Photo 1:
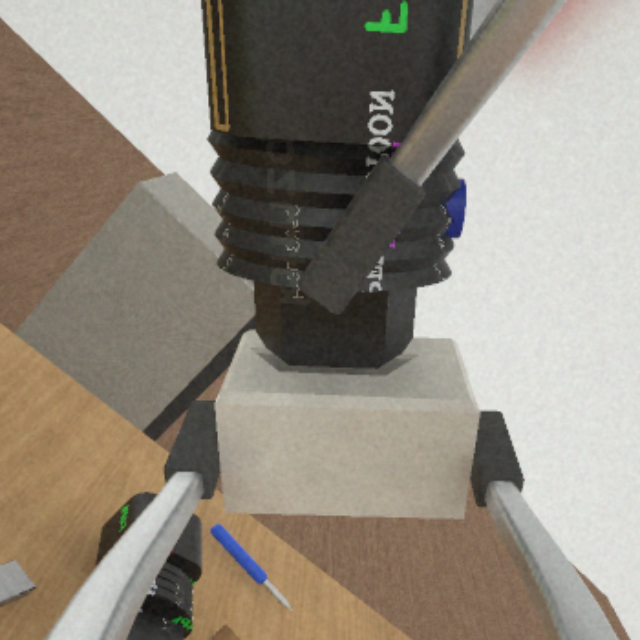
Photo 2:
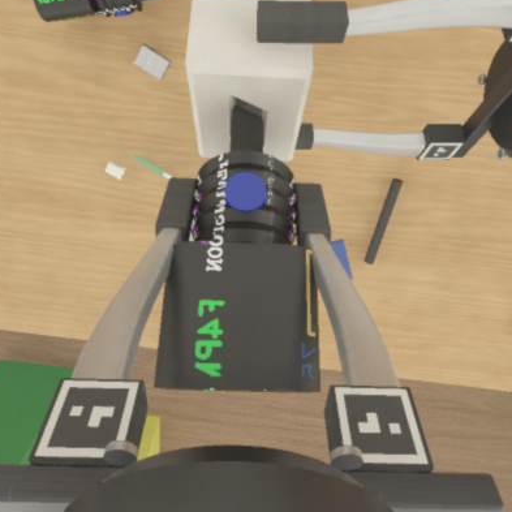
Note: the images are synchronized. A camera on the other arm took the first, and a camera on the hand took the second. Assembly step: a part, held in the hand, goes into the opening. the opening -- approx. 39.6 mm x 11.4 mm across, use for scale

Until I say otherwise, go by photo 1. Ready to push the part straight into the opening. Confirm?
Yes. It's lined up and straight, so push it straight in.
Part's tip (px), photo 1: [333, 358]
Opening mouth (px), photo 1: [333, 362]
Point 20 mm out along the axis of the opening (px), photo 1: [335, 282]
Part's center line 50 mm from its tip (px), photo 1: [338, 134]
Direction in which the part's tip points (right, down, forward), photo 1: [-0.06, 0.85, 0.52]
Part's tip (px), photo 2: [247, 131]
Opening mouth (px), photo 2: [247, 129]
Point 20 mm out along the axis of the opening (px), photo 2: [245, 177]
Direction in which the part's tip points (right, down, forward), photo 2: [0.02, -0.92, 0.40]
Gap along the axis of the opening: 1 mm
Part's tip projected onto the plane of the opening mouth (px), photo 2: [247, 129]
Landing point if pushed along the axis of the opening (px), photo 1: [333, 362]
